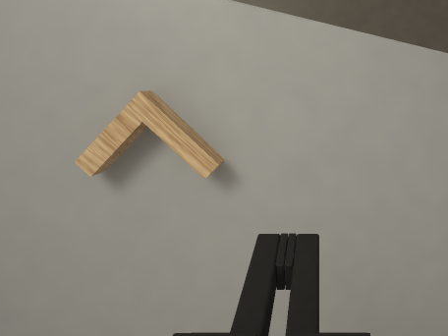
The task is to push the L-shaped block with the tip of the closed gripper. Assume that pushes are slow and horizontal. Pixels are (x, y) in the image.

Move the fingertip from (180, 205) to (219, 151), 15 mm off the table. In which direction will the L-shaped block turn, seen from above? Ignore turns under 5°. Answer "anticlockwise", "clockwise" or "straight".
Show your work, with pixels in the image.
In the image, it goes mostly up.
The center of mass is at (150, 136).
The push's line passes right of the center of mass.
Pushing up, right of the center of mass, turns it counterclockwise.
Answer: anticlockwise
